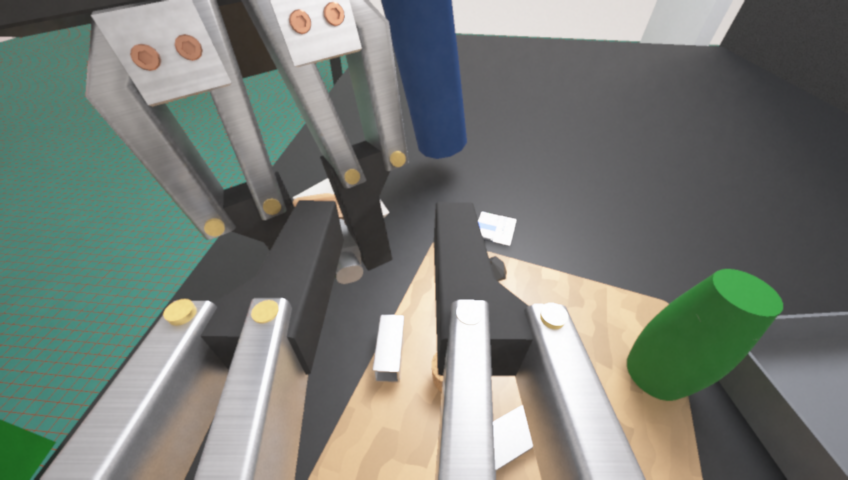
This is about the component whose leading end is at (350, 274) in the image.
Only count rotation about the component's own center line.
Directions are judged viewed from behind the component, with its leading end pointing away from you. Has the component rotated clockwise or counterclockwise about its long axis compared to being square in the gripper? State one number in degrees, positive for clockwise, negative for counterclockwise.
-13.1
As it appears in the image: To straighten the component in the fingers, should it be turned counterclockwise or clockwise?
Counterclockwise
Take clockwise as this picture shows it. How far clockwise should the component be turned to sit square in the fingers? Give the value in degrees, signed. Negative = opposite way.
-13.1
